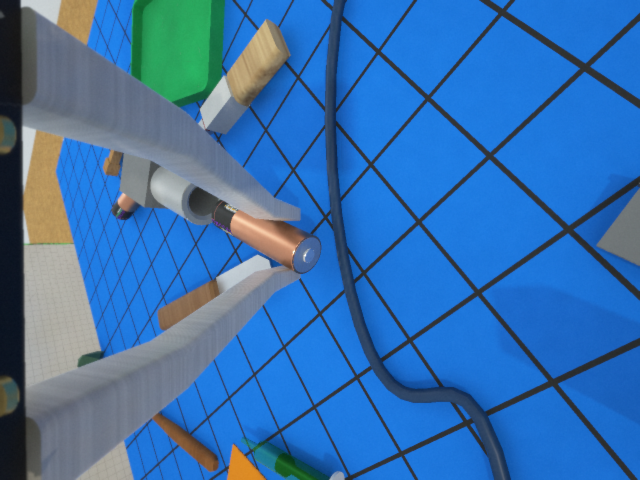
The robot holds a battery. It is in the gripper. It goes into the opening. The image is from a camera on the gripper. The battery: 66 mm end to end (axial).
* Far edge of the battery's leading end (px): [237, 219]
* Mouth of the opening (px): [205, 201]
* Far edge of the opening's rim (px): [218, 207]
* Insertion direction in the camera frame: [-0.72, -0.33, 0.61]
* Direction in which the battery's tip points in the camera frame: [-0.72, -0.33, 0.61]
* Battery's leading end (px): [225, 213]
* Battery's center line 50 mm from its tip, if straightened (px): [285, 243]
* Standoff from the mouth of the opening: 26.7 mm

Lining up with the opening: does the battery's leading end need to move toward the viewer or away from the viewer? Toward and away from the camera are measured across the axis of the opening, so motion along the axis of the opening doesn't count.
Away

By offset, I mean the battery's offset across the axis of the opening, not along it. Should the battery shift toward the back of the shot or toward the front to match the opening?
Toward the back

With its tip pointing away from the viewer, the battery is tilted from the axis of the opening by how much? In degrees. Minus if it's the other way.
0
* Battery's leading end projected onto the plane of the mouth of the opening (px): [201, 200]
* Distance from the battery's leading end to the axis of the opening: 2.9 mm
